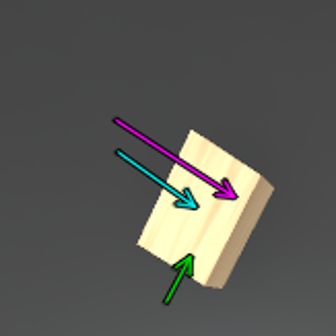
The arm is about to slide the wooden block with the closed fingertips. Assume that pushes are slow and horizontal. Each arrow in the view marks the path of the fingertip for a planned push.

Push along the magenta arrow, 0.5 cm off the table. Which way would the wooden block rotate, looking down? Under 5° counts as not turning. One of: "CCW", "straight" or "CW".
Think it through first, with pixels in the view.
The push goes from [115, 120] to [234, 196].
In the view, it goes mostly right.
The center of mass is at [207, 215]. Projected to the push's height, it's at [213, 217].
The push's line passes above the center of mass.
Pushing right, above the center of mass, turns it clockwise.
Answer: CW
